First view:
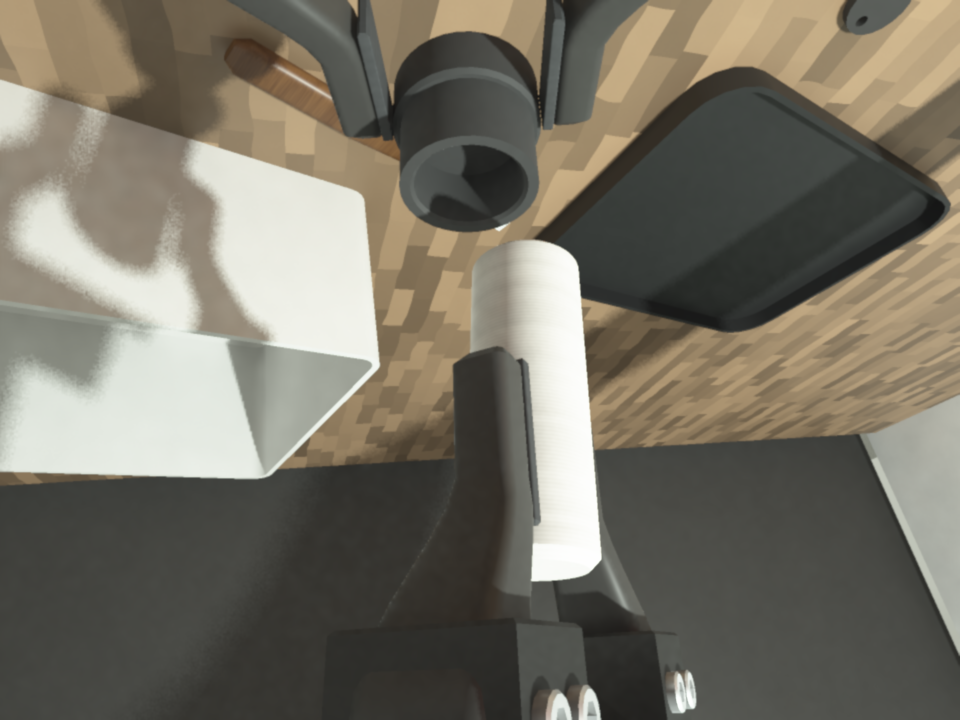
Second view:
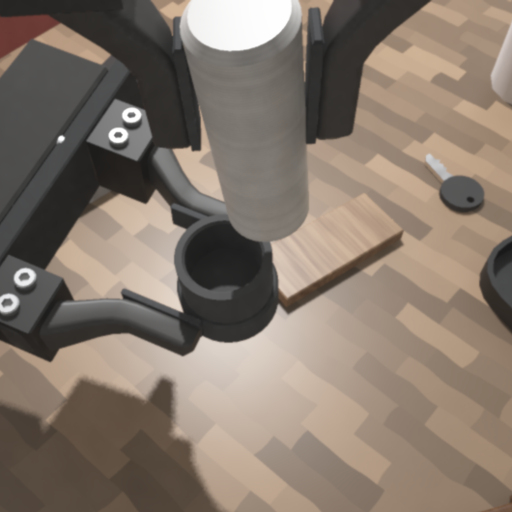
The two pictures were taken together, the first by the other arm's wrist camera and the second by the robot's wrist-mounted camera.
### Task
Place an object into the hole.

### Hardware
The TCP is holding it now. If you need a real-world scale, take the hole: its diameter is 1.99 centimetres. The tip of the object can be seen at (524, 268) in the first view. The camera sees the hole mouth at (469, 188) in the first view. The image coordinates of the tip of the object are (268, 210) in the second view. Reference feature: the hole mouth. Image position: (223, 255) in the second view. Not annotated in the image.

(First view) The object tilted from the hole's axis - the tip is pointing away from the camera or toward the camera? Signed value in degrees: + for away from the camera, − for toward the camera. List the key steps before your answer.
If it were straight, the object would be seen about 56° from end-on
It's seen about 52° from end-on
Its rear end leans 56 - 52 = 4° toward the camera, so its tip points away from the camera
So: 4

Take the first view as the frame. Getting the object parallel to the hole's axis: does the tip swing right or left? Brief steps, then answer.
Tip at (524, 268)
50 mm back along its center line: (532, 545)
If it were straight, that would be at (548, 549)
The difference has a component of 16.2 px left
At about 6.85 px/mm, that's 16.2 / 6.85 = 2.4 mm
Its rear end leans asin(2.4 / 50) = 3° that way, so its tip points right
So: Left

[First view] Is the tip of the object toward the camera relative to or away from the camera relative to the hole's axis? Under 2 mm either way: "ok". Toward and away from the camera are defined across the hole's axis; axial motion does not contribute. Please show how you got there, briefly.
The first view: tip at (524, 268), hole at (469, 188)
The second view: tip at (268, 210), hole at (223, 255)
Let g be the gap along the axis, d the offset away from the first view's camera, and s the offset to the right in the first view
s ≈ 9.1 mm
In the first view it looks 14.4 mm out along the axis: 0.75 g + 0.66 d - 0.03 s = 14.4
In the second view it looks 8.9 mm out along the axis: 0.53 g - 0.43 d + 0.73 s = 8.9
Solving: g = 11.6 mm, d = 9.0 mm
So: Away

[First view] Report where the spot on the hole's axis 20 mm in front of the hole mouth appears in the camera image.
(473, 283)

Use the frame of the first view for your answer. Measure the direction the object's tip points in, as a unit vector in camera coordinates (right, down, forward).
[0.01, -0.87, 0.49]

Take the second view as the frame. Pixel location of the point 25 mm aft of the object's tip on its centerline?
(257, 137)

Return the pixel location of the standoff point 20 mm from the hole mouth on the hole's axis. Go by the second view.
(215, 208)

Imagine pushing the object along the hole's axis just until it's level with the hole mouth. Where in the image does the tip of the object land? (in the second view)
(269, 237)

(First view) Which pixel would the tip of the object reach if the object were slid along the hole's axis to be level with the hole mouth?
(520, 217)
